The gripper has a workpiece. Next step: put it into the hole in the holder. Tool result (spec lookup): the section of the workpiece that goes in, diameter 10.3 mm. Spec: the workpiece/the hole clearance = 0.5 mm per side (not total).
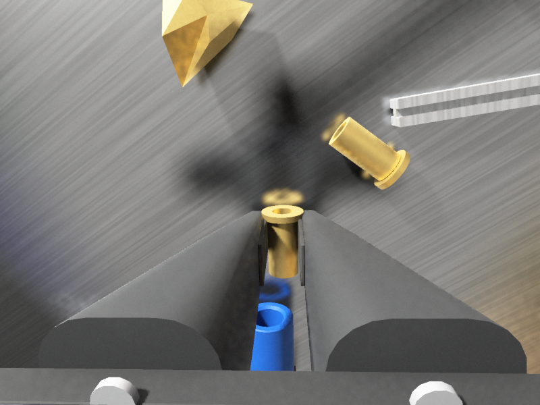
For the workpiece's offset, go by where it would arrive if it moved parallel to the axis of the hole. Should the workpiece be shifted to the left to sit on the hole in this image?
Yes
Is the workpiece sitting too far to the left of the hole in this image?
No
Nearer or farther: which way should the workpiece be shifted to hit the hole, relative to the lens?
Nearer
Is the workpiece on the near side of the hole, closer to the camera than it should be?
No
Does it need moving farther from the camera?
No.
